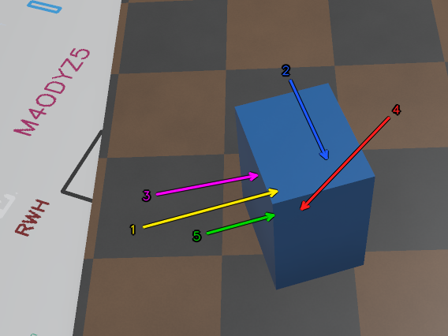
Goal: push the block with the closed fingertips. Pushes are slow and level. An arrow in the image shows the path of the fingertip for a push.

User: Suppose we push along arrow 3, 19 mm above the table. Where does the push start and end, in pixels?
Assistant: From [157, 194] to [256, 175]

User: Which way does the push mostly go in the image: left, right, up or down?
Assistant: right

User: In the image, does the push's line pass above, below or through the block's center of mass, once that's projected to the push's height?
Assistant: Above it

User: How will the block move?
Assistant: It slides, and turns clockwise by about 20° (seen from above).
